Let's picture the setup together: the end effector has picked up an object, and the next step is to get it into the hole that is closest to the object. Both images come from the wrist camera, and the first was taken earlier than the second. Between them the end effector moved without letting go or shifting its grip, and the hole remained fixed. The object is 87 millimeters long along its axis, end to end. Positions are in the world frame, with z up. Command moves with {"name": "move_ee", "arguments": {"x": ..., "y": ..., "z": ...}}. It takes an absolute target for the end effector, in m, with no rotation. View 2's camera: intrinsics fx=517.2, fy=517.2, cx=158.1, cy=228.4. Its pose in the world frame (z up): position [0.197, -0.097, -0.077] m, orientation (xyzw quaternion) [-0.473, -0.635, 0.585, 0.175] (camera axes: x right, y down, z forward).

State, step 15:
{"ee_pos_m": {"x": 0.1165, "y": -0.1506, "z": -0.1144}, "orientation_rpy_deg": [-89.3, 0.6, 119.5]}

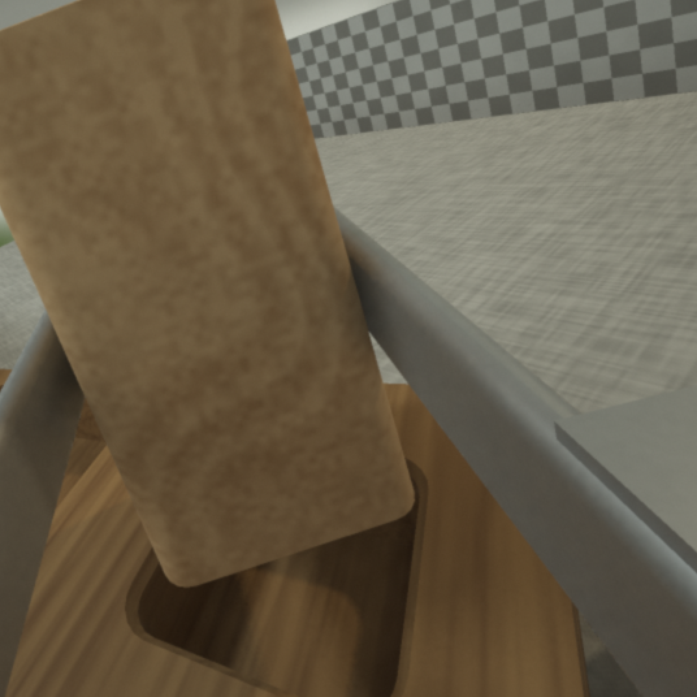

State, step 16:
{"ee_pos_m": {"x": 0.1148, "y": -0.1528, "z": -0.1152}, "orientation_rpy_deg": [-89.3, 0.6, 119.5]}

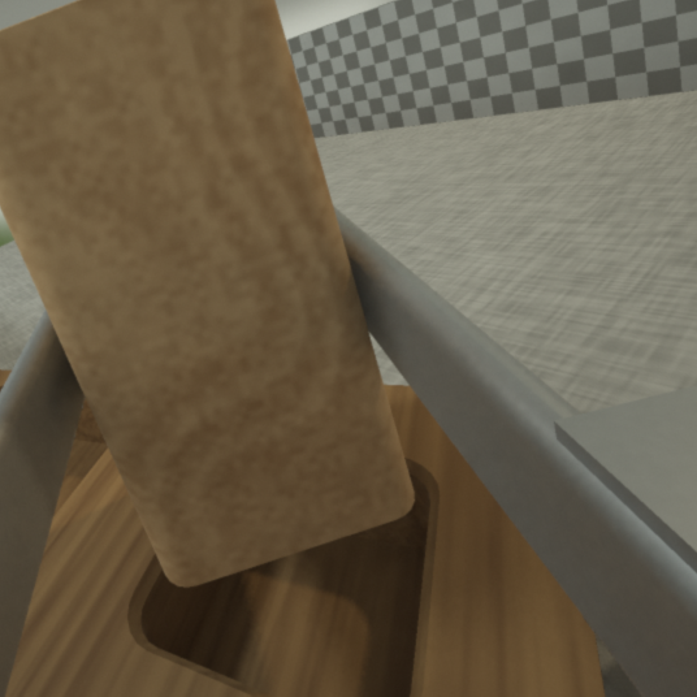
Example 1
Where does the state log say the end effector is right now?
{"x": 0.1148, "y": -0.1528, "z": -0.1152}
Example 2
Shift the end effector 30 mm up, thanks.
{"name": "move_ee", "arguments": {"x": 0.1148, "y": -0.1528, "z": -0.0852}}
